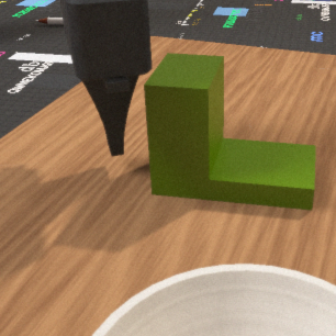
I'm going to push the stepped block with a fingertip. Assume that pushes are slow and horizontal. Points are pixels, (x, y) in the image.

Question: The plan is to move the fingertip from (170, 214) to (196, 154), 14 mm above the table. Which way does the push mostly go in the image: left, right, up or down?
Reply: up

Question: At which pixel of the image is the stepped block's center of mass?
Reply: (208, 137)

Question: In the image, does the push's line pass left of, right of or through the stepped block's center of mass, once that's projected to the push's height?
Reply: Left of it

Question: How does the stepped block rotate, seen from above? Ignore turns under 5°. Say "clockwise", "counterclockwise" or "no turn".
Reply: clockwise
